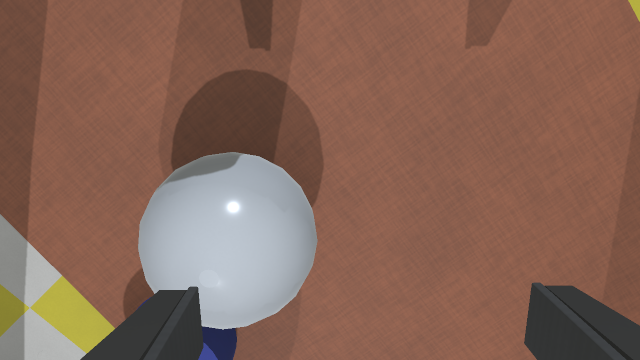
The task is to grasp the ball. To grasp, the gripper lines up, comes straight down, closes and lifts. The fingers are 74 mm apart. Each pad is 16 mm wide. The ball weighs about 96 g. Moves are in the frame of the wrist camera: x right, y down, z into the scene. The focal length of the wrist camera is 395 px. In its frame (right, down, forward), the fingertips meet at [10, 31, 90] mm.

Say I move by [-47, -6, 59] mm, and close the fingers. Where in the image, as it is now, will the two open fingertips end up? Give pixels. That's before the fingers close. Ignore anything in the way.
[125, 246] and [321, 244]

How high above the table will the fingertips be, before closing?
41 mm

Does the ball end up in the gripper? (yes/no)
yes
